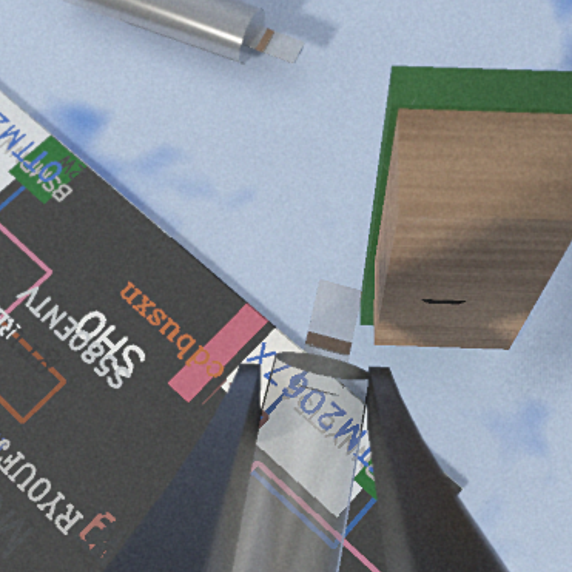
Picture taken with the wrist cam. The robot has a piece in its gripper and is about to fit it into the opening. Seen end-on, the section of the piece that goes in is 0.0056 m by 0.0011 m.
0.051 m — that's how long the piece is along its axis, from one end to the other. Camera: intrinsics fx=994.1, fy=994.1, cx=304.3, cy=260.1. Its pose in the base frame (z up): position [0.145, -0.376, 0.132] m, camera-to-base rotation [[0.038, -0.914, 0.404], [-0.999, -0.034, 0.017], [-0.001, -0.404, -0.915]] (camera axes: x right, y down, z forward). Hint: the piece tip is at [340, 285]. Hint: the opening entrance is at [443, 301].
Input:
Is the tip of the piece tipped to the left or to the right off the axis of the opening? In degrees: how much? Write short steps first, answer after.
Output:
Tip at [340, 285]
30 mm back along its center line: [287, 531]
If it were straight, that would be at [333, 534]
The difference has a component of 48.5 px to the left
At about 8.83 px/mm, that's 48.5 / 8.83 = 5.5 mm
Its tail end leans asin(5.5 / 30) = 11° that way, so its tip points to the right
Answer: Right, 11°
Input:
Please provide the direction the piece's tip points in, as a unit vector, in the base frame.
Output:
[0.98, -0.18, 0.10]
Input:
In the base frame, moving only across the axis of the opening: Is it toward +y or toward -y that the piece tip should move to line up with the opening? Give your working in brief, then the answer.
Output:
Move to the right ≈ 13.2 mm, along [0.00, -1.00, 0.08]
Move further from the camera ≈ 11.8 mm, along [0.00, -0.08, -1.00]
y: 13.2 × -1.0 + 11.8 × -0.08 = -14.1 mm
Answer: -y
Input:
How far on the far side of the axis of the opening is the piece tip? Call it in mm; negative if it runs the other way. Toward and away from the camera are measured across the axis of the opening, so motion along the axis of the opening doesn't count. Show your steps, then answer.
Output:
Tip at [340, 285], opening at [443, 301]
Gap along the axis ≈ 2.6 mm
Pushed straight in, it lands at [340, 266]
Its miss has a component of 35.1 px nearer to the camera
Scale that way ≈ 2.97 px/mm
Offset = 35.1 / 2.97 = 11.8 mm
Answer: -11.8
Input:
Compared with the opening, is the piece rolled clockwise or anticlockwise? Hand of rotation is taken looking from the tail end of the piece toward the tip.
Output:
Clockwise
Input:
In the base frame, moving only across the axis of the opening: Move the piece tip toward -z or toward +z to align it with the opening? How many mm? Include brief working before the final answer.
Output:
Move to the right ≈ 13.2 mm, along [0.00, -1.00, 0.08]
Move further from the camera ≈ 11.8 mm, along [0.00, -0.08, -1.00]
z: 13.2 × 0.08 + 11.8 × -1.0 = -10.7 mm
Answer: -z, 10.7 mm
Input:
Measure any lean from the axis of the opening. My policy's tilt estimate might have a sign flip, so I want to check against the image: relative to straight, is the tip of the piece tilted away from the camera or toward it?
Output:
The tip is tilted toward the camera.
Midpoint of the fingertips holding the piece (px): [314, 392]
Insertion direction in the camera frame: [0.04, -0.91, 0.40]
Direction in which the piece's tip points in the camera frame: [0.21, -0.93, 0.30]
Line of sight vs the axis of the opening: 68°
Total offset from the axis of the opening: 17.7 mm
